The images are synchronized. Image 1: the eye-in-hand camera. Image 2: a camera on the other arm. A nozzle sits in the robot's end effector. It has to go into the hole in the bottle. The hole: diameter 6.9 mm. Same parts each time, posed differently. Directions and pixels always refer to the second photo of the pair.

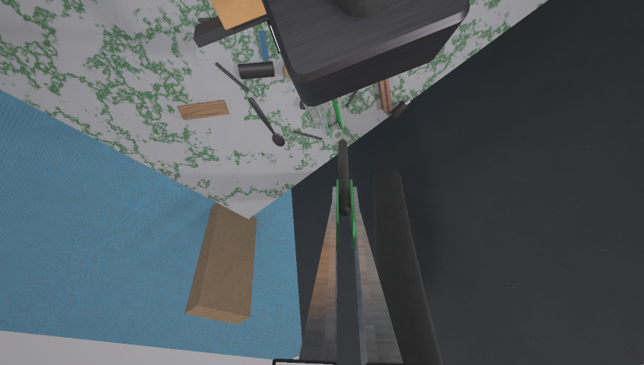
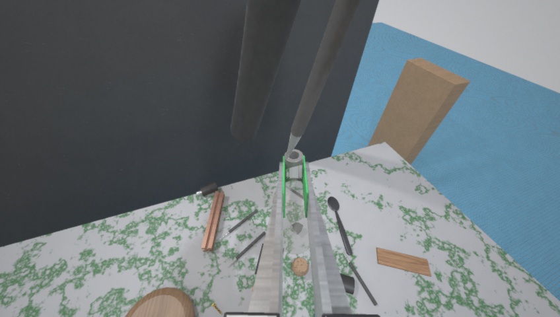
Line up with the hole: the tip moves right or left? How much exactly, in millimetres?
Right, 4.0 mm
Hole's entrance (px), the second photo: [293, 155]
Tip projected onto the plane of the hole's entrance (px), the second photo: [287, 161]
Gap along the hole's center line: 3.4 mm

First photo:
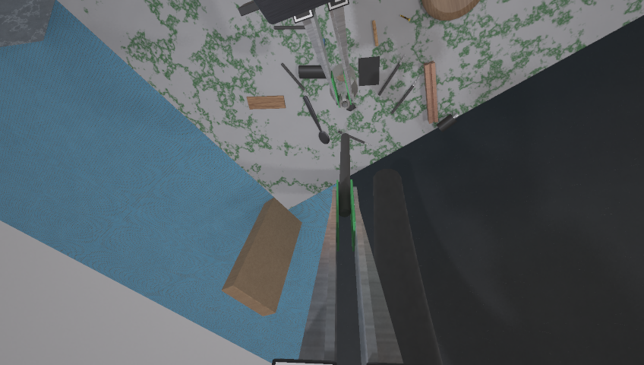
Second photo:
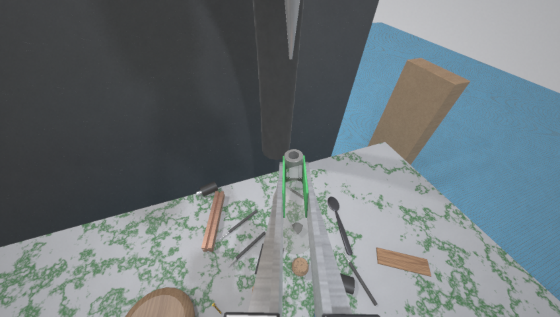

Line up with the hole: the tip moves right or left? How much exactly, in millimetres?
Right, 0.7 mm
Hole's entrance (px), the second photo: [293, 155]
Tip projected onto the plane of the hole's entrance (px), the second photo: [292, 161]
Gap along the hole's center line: 58.5 mm

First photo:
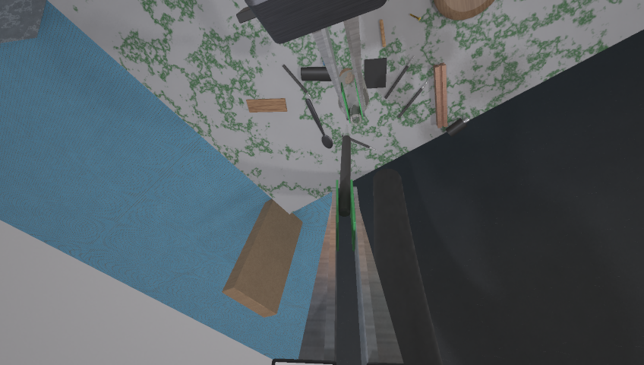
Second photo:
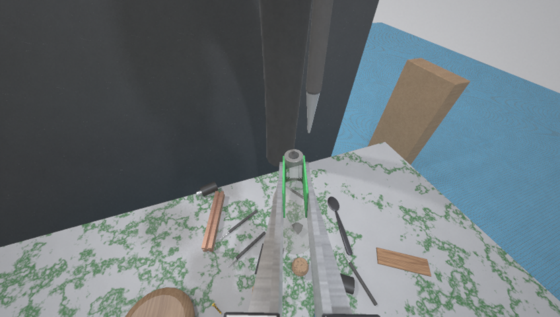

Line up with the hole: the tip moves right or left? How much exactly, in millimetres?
Left, 8.1 mm
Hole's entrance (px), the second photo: [293, 155]
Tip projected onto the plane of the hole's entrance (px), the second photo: [307, 164]
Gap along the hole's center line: 23.2 mm

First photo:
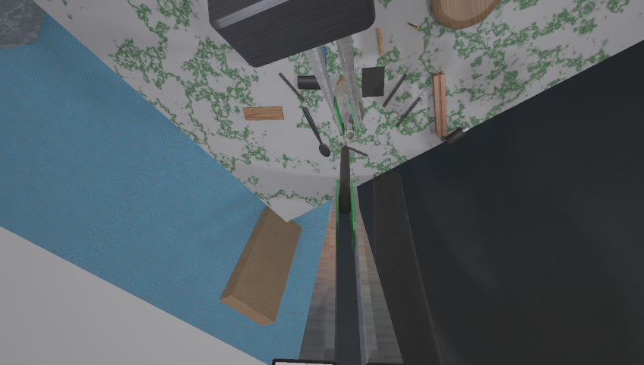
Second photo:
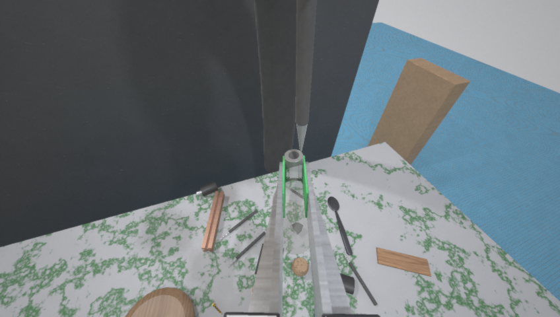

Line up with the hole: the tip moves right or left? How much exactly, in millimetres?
Left, 4.3 mm
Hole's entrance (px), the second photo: [293, 155]
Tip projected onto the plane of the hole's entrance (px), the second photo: [300, 155]
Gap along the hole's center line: 4.2 mm
